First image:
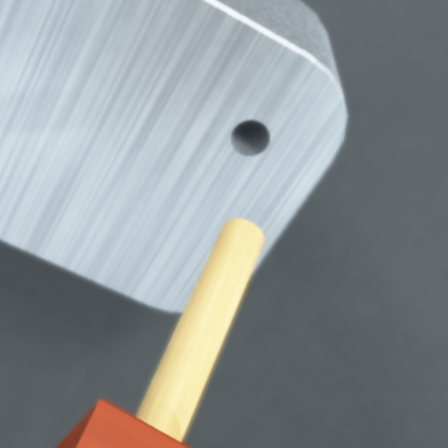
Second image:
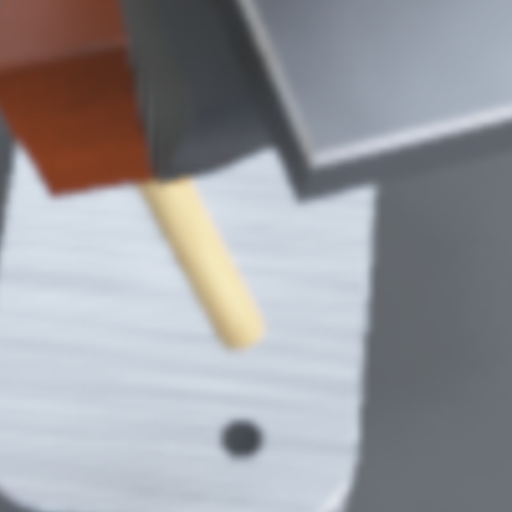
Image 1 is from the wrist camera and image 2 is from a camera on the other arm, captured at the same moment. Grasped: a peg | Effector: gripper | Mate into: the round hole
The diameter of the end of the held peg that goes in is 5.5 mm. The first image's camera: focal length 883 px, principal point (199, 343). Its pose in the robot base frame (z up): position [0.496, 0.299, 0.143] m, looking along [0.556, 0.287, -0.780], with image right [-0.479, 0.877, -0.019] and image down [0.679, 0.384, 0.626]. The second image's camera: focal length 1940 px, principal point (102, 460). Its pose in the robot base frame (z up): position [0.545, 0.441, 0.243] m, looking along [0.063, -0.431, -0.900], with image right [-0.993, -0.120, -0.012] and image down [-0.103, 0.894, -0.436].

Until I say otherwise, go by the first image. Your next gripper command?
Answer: Swing the peg's rear end 20 deg to the right and 15 deg toward the viewer, pivoting on its tip. Move the peg 1.5 mm to the right and 0.6 mm toward the viewer. Then guide it straight in.
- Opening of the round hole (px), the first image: (250, 138)
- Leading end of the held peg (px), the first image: (243, 233)
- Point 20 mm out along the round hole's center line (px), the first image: (254, 208)
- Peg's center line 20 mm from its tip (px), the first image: (188, 359)
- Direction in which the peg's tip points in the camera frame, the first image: [0.33, -0.77, 0.54]
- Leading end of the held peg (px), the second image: (241, 333)
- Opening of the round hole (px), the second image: (241, 438)
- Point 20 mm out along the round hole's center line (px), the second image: (250, 362)
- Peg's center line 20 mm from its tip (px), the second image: (181, 218)
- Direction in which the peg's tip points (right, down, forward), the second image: [0.37, 0.57, 0.73]
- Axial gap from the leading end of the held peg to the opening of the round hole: 24.9 mm
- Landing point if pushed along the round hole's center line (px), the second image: (231, 431)
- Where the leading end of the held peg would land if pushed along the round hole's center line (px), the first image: (240, 143)
